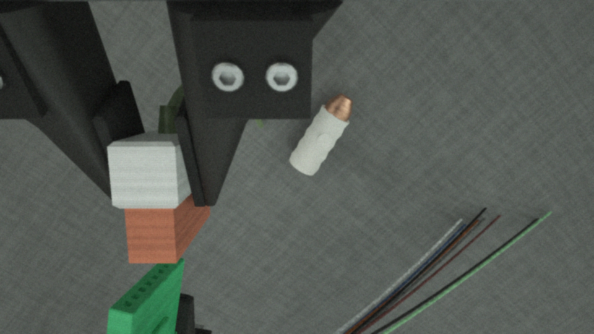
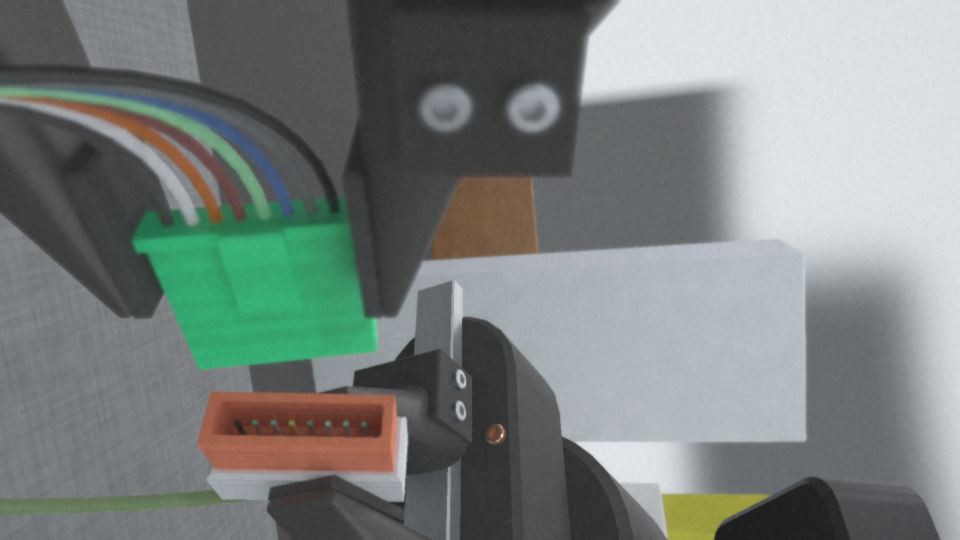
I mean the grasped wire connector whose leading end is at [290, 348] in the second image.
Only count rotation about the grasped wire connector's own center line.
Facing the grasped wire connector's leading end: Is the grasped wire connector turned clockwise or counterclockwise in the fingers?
Clockwise
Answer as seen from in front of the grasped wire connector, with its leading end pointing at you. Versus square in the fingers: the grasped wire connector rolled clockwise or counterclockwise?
Clockwise
